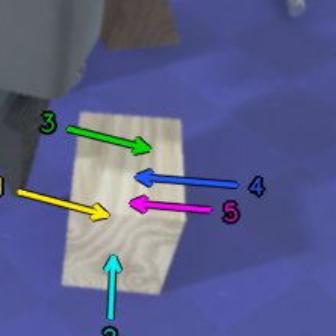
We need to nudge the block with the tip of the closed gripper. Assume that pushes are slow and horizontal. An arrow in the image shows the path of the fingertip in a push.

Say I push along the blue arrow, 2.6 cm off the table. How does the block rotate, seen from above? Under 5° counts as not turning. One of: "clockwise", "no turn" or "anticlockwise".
anticlockwise
